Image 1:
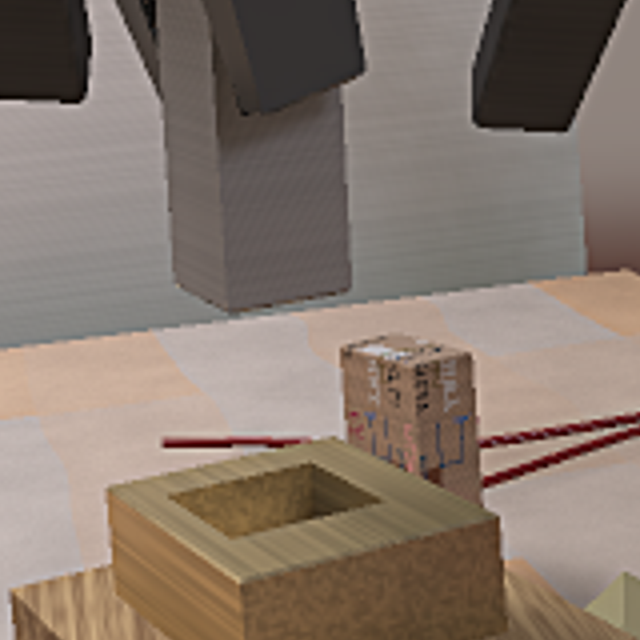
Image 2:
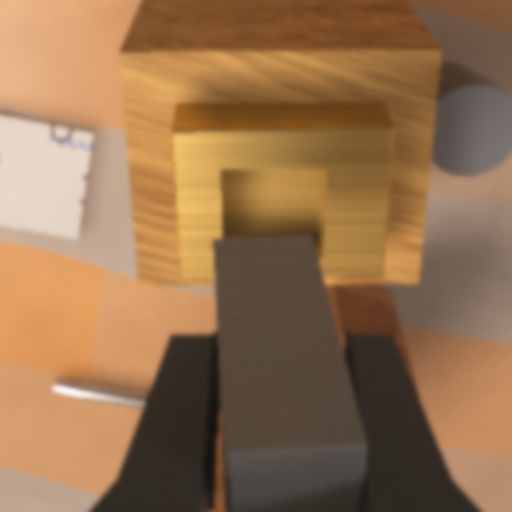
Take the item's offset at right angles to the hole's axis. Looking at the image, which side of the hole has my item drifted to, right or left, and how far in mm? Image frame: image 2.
Left, 2.9 mm
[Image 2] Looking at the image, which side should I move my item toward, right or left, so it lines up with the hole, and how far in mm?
Right, 2.9 mm
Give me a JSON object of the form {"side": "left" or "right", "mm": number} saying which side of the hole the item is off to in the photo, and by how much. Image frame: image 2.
{"side": "left", "mm": 2.9}
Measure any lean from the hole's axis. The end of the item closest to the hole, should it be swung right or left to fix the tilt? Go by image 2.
It should be swung right.
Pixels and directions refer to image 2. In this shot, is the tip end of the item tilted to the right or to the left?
It's tilted to the left.
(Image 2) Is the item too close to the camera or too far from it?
Too close
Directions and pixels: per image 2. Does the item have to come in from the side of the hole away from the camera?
No
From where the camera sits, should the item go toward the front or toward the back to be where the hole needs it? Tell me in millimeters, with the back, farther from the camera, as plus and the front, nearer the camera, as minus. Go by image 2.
+2.2 mm
